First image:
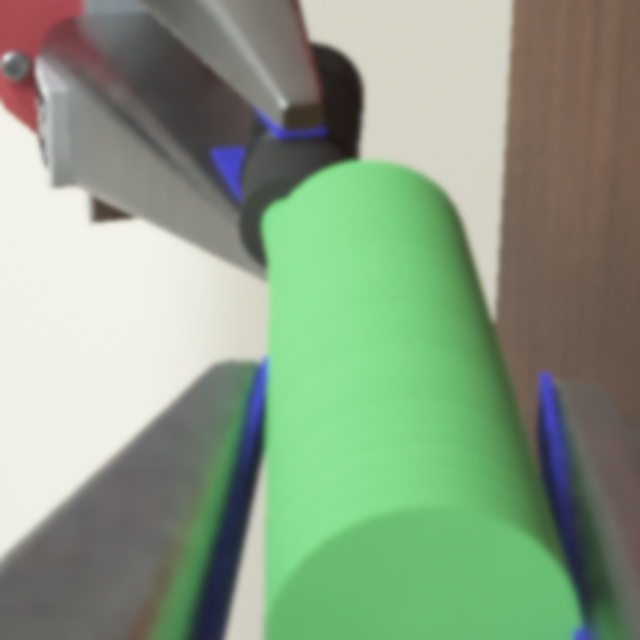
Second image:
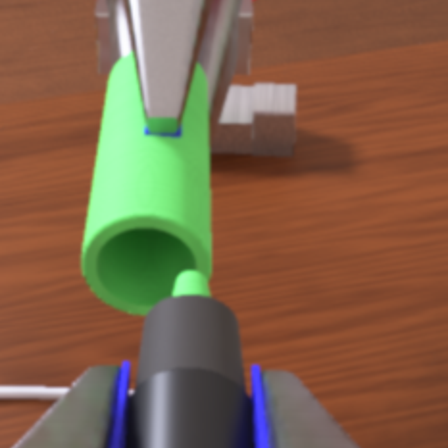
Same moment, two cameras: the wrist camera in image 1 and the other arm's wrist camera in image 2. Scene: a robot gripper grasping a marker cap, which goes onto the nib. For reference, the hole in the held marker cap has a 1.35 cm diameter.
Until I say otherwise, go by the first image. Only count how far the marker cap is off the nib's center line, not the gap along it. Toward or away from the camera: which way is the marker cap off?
Toward the camera

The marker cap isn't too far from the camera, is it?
No, it isn't.

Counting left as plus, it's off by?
-7.3 mm

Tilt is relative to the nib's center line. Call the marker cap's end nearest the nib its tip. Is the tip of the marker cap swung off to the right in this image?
No.

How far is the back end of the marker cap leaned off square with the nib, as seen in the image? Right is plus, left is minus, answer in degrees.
4°
